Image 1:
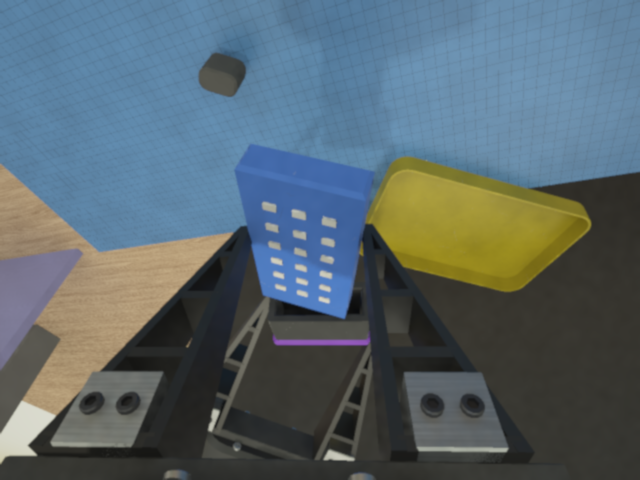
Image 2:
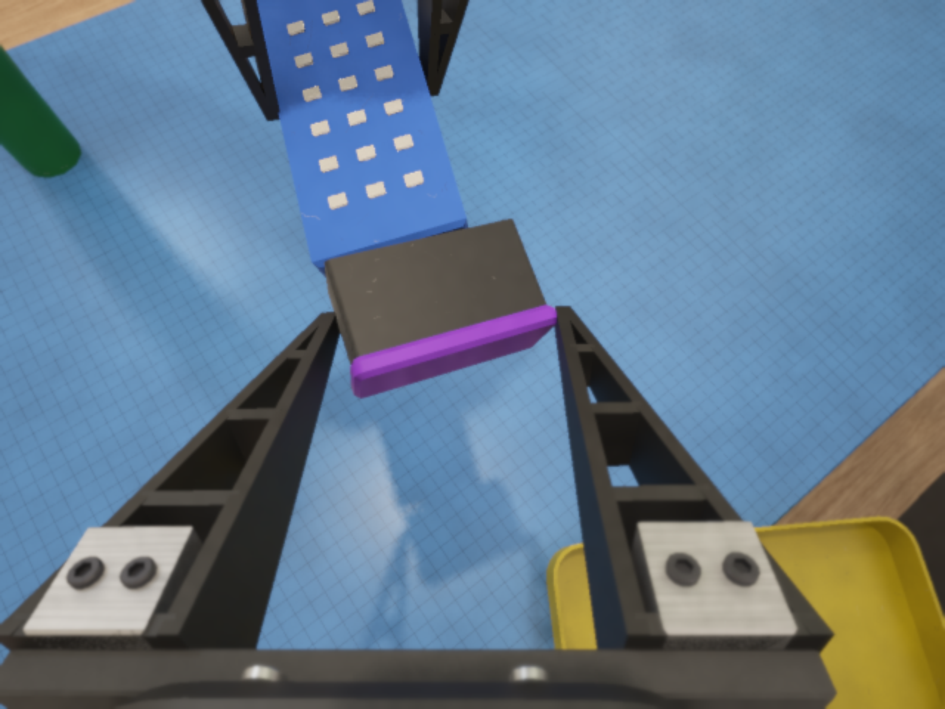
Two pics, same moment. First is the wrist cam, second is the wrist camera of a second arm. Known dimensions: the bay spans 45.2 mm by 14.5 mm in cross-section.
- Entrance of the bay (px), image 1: (319, 301)
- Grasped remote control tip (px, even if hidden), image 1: (307, 296)
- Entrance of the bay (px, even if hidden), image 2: (419, 256)
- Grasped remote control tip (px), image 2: (395, 254)
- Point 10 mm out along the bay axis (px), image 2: (408, 225)
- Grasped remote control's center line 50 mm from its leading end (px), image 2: (356, 107)
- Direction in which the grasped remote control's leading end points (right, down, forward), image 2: [0.27, 0.94, -0.23]
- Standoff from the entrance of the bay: 2.9 mm
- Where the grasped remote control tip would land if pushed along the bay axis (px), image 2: (398, 263)
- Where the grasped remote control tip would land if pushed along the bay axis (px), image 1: (307, 299)
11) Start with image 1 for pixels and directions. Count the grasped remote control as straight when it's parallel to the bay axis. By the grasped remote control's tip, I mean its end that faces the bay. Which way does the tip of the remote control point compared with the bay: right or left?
Left
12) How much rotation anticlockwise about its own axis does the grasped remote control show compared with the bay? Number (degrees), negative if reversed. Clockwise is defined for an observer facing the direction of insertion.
-16
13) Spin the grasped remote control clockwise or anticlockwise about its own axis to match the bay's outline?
Anticlockwise
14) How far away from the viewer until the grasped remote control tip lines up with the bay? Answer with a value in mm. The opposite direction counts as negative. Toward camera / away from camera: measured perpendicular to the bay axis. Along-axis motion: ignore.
-2.2
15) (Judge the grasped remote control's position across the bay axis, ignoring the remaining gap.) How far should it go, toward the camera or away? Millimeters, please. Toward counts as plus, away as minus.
+2.2 mm
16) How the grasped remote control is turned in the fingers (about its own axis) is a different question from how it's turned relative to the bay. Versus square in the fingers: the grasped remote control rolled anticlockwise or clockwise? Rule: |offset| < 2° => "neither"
Clockwise
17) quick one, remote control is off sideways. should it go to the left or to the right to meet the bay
to the right
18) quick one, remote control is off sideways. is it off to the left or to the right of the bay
to the left
